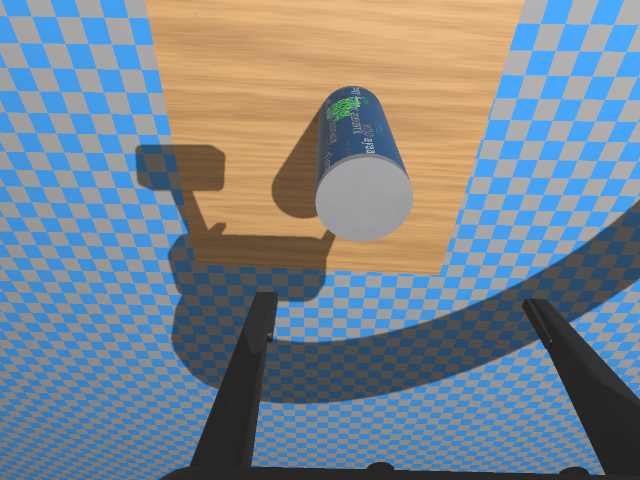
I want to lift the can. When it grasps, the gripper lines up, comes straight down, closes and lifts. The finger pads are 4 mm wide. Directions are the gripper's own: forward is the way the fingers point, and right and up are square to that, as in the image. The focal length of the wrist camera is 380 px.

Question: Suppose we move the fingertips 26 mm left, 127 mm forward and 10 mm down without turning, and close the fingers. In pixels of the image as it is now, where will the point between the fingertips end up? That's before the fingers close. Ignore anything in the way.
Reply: (324, 164)

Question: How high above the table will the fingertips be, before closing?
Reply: 92 mm

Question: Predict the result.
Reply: A finger hits the can on the way in.

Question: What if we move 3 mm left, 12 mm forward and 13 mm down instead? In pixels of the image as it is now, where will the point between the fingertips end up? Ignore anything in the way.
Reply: (384, 299)

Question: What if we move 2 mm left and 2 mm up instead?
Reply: (396, 293)
